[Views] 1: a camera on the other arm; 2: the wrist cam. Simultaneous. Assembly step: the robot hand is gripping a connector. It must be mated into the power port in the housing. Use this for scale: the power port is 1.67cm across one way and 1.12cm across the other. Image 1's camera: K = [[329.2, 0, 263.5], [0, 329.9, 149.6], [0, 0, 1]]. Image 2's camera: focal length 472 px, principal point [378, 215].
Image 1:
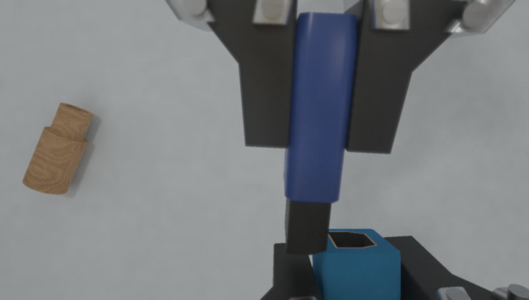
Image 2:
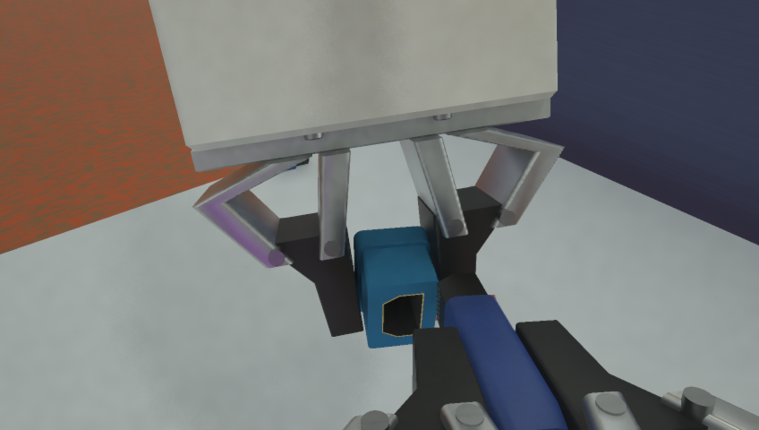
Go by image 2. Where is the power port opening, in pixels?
[402, 316]

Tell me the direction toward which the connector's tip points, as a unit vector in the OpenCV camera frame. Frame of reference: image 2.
[-0.08, -0.36, 0.93]

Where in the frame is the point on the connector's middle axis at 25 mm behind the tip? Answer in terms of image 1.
[311, 151]

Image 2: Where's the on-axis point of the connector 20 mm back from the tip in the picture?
[474, 341]

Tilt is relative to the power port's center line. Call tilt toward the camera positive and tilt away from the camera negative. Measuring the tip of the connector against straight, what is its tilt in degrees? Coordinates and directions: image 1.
-14°

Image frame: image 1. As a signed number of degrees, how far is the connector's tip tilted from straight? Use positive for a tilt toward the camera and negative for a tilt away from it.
-14°

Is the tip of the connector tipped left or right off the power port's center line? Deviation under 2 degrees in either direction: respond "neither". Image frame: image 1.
left

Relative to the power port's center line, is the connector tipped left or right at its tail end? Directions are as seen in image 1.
right

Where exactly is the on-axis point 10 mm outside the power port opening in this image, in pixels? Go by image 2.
[409, 343]

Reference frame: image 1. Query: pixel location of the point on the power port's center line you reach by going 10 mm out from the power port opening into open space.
[350, 205]

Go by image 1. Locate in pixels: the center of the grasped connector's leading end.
[304, 238]

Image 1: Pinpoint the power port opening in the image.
[350, 239]

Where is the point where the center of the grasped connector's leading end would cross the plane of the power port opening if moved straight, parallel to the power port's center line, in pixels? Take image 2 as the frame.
[452, 293]

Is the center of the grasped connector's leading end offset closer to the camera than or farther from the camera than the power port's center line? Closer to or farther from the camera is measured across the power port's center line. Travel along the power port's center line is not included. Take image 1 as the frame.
closer

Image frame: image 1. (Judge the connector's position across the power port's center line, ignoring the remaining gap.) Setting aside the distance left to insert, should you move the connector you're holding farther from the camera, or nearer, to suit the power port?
Farther

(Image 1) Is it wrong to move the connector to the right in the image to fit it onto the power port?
No

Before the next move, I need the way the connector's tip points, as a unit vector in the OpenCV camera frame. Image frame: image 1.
[-0.05, 0.96, 0.26]

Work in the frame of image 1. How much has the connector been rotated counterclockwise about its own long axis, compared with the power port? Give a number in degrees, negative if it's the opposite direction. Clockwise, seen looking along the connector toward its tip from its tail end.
0

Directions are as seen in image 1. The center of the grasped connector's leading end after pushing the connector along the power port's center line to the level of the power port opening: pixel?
[304, 246]

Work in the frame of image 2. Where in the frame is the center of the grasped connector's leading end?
[455, 298]

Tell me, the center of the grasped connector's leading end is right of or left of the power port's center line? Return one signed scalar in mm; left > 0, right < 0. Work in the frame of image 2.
-15.9
